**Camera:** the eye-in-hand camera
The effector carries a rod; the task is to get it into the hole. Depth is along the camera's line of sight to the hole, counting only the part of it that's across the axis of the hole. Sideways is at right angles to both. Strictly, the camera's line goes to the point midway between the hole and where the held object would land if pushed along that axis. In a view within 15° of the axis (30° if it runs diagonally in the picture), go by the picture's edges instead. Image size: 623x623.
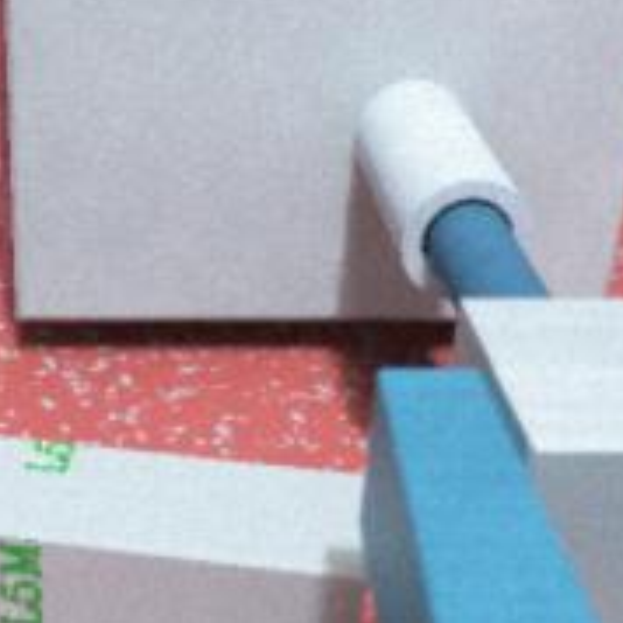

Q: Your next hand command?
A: It's lined up and straight, so slide it straight in.
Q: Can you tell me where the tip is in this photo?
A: x=468, y=242
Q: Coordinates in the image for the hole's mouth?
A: x=467, y=241
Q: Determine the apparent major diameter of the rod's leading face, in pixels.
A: 83 px
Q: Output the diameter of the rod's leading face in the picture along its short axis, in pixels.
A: 70 px
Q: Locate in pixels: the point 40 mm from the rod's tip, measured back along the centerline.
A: x=583, y=453
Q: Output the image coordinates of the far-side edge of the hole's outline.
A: x=485, y=276
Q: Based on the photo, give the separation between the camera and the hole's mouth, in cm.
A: 14.8 cm
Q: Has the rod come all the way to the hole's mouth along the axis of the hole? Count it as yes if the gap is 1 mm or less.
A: yes
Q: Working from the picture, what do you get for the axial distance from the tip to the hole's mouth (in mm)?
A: 0.2 mm
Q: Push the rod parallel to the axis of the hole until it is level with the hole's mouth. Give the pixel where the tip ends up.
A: x=467, y=241
